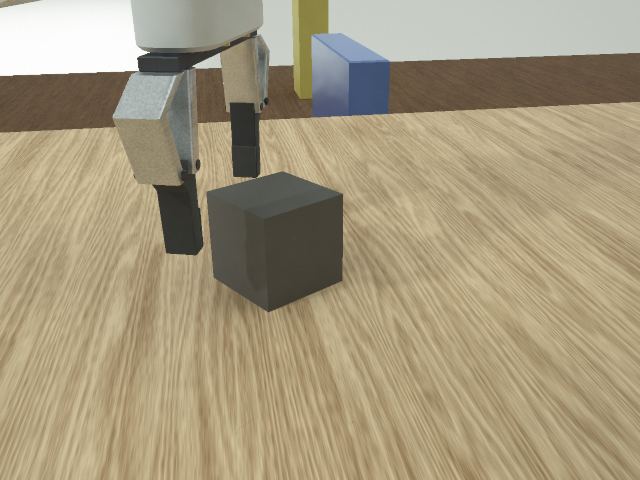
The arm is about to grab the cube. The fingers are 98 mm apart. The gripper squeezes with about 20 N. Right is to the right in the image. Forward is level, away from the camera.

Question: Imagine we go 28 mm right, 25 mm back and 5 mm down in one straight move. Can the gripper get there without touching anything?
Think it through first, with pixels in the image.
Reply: Path of the gripper's tip: [220, 207] to [270, 234]
Height above the table: 42 mm to 36 mm
After 23 mm, a finger hits the cube at [283, 191].
Answer: No.
